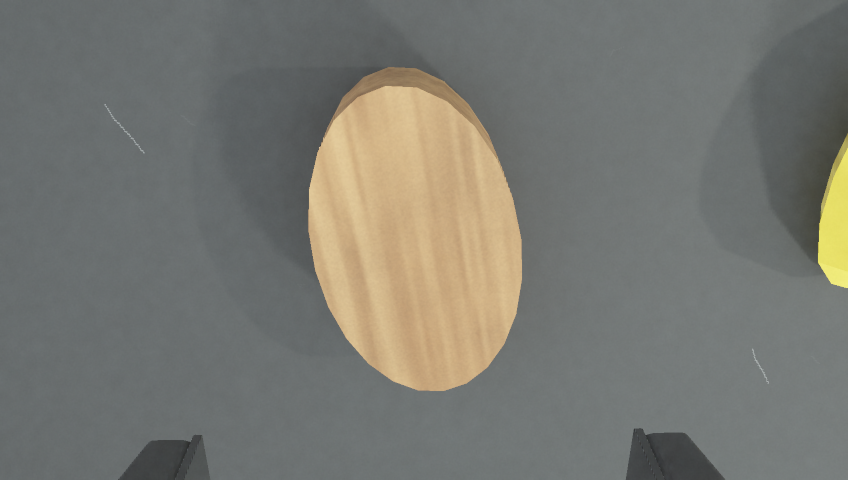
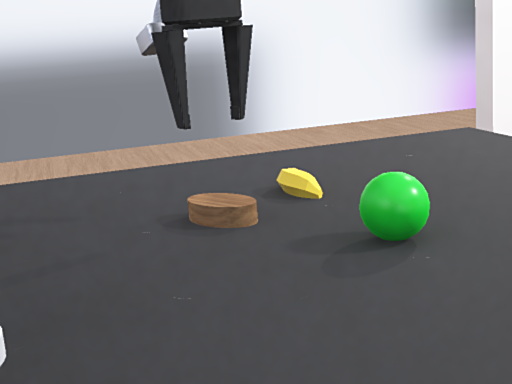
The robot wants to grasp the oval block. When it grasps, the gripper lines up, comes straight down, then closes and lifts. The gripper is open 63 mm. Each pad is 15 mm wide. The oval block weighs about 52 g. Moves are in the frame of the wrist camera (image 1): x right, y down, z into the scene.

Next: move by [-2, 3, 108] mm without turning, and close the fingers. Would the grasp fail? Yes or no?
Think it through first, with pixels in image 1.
Open fingertips: [312, 364] and [516, 362]
Their height above the table: 9 mm
Way in: clear.
The fingers overlap it by 13 mm from their tips.
They only catch its edge, so the first finger pushes it aside.
Answer: Yes

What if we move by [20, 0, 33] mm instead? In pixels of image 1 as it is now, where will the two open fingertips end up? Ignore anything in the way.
[364, 416] and [680, 411]

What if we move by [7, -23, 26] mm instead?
[289, 305] and [623, 300]

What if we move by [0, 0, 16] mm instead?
[239, 440] and [599, 435]

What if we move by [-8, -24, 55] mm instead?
[247, 288] and [520, 284]

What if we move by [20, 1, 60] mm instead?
[373, 390] and [636, 387]

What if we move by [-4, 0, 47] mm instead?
[257, 399] and [544, 395]
